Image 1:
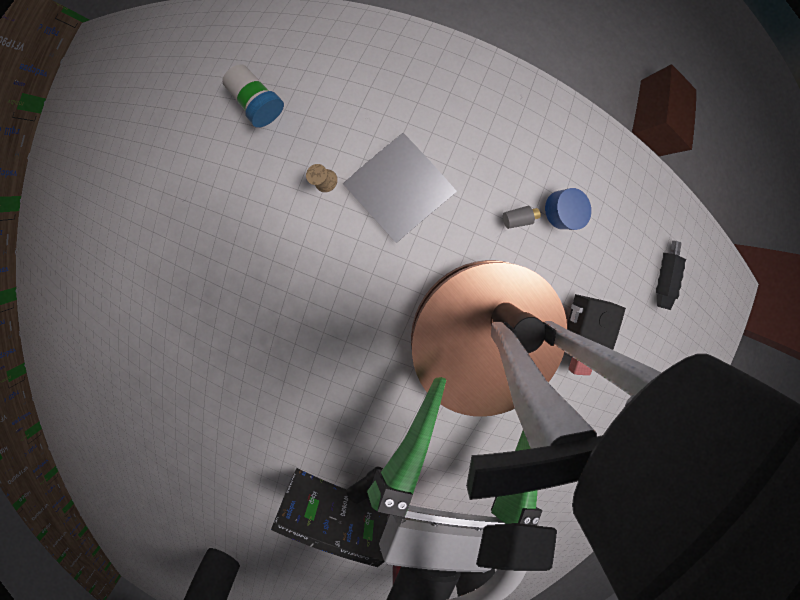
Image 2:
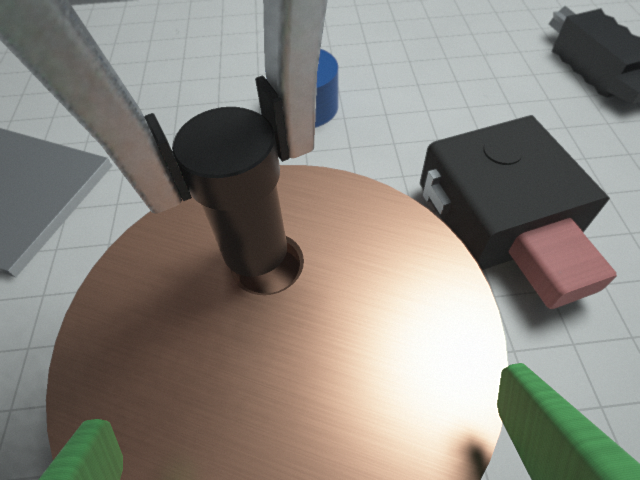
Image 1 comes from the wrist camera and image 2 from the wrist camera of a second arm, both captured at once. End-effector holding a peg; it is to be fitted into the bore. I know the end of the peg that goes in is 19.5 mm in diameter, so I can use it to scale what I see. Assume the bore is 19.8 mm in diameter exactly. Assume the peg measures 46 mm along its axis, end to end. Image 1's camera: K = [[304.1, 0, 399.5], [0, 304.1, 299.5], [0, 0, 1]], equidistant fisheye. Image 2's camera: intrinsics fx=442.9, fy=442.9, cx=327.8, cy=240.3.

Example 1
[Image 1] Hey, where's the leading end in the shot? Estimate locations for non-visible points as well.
(504, 314)
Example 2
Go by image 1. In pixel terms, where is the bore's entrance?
(505, 319)
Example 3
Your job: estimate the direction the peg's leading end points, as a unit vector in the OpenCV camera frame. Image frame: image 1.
[0.00, -0.22, 0.98]
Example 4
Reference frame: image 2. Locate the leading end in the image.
(255, 252)
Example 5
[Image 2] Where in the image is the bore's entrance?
(267, 262)
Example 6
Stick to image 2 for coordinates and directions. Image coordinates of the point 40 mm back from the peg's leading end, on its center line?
(228, 157)
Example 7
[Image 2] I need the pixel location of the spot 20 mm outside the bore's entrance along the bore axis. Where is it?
(257, 223)
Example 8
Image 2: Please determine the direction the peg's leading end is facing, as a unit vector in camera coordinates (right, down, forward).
[0.02, 0.56, 0.83]
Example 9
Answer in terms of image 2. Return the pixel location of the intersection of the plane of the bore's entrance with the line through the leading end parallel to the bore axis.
(256, 254)
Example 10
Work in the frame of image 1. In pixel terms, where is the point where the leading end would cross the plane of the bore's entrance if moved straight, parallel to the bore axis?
(503, 314)
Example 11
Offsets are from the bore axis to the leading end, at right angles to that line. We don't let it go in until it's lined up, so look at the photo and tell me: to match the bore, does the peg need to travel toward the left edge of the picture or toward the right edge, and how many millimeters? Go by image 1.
Toward the right edge, 1.7 mm
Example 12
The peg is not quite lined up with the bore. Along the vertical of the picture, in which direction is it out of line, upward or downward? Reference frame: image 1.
Upward
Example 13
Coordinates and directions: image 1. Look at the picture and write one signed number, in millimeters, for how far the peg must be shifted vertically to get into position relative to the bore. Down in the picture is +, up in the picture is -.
+4.2 mm
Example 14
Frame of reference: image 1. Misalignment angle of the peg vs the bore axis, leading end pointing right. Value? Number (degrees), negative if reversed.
0.0
